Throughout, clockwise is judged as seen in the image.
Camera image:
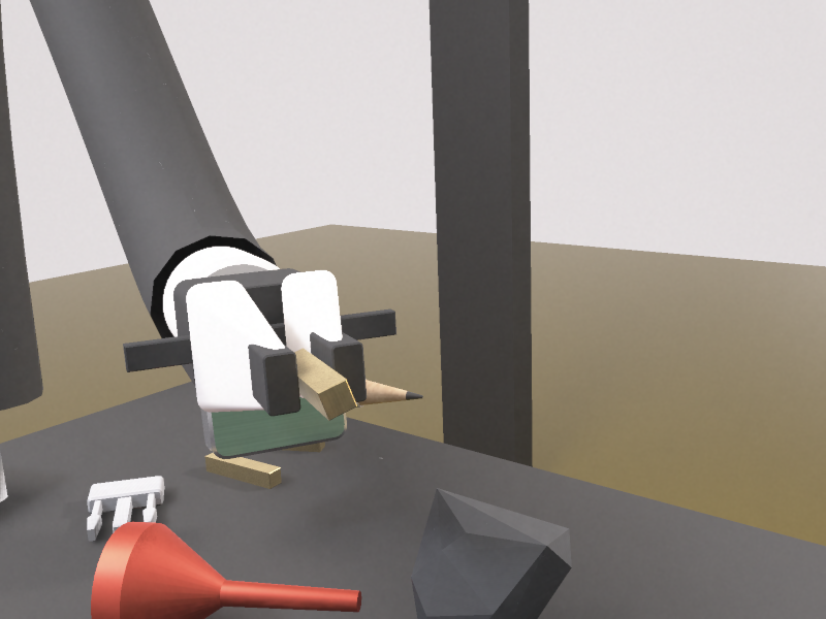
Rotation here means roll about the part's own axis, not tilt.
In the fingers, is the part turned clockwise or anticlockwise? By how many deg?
anticlockwise, 18°
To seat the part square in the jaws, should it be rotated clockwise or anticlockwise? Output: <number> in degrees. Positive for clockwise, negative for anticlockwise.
18
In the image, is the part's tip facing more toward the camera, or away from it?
toward
